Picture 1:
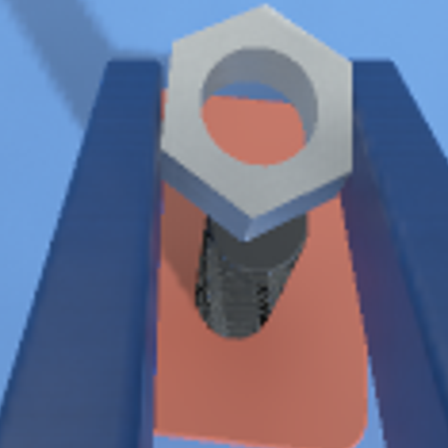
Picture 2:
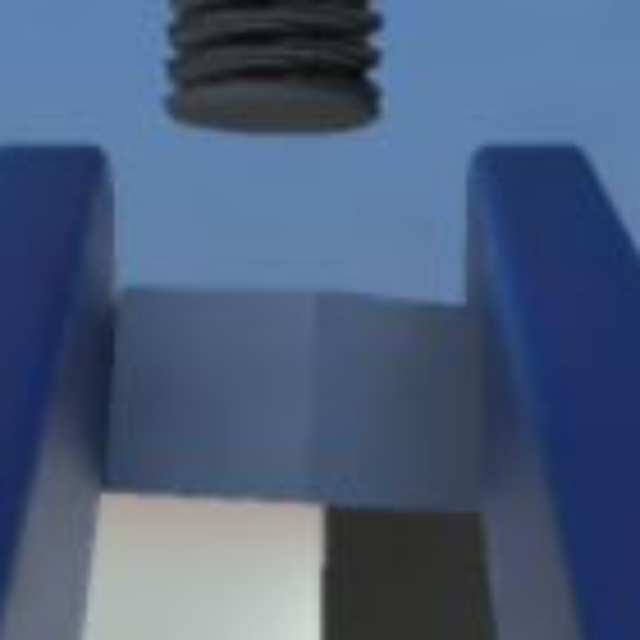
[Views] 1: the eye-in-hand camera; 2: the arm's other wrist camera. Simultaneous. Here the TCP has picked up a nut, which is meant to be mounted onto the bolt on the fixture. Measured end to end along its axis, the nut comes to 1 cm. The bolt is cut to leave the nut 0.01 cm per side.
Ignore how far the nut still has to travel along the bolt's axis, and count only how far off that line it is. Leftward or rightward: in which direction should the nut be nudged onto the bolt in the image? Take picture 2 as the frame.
Leftward

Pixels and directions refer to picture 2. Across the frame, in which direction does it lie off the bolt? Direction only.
right

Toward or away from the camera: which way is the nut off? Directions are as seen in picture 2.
Away from the camera

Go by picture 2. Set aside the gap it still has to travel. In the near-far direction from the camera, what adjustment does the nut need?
Move it nearer the camera.
